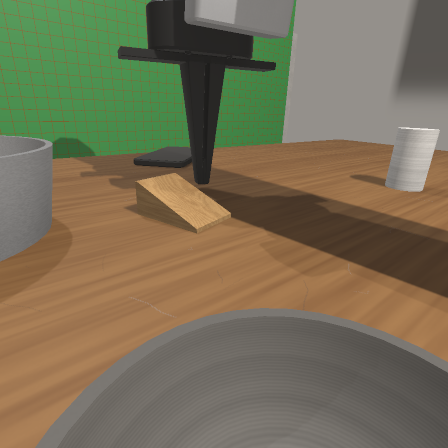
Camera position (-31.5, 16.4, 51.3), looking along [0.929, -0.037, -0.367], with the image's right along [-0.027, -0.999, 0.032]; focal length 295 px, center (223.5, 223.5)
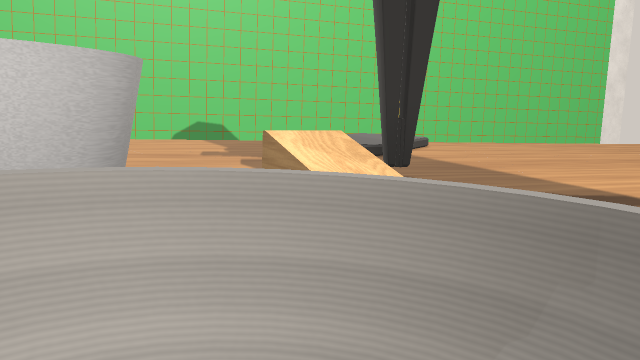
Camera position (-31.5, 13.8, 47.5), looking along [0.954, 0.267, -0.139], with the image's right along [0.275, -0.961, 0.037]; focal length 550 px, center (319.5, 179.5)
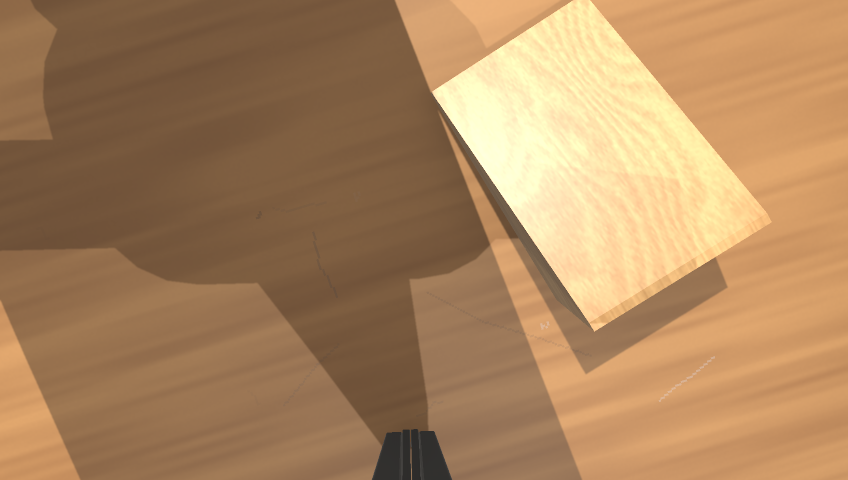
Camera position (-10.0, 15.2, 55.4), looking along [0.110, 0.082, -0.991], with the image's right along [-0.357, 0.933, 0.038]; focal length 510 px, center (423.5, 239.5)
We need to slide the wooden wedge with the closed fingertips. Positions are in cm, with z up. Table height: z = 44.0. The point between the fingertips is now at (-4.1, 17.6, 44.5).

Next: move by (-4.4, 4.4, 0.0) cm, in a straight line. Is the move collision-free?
Yes.

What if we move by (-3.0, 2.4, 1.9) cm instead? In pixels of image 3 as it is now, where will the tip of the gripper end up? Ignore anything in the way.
(588, 406)

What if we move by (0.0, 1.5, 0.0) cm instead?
(469, 473)

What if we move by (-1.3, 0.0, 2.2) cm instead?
(437, 453)
